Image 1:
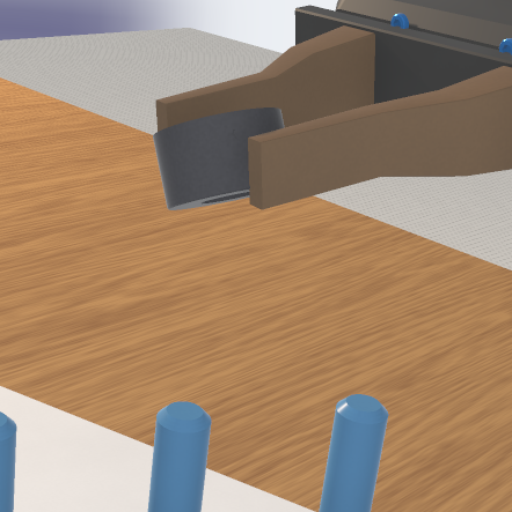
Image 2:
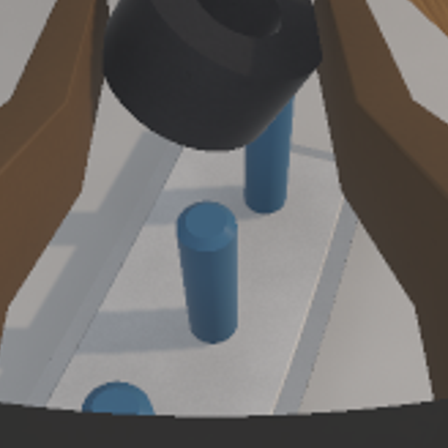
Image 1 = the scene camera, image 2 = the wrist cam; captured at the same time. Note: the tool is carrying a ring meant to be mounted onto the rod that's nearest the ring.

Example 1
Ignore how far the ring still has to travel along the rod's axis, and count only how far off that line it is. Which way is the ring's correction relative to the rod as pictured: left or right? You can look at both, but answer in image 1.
Left
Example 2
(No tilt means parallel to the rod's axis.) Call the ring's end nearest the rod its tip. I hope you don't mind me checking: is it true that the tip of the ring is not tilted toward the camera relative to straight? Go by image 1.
No
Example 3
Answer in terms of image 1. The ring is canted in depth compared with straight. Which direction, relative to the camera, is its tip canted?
Toward the camera
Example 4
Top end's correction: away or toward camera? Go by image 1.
toward
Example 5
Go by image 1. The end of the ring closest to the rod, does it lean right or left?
It leans right.
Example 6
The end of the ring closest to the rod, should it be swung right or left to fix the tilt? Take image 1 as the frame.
It should be swung left.
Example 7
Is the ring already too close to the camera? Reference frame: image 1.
No
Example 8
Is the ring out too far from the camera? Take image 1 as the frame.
Yes
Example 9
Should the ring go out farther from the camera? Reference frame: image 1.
No
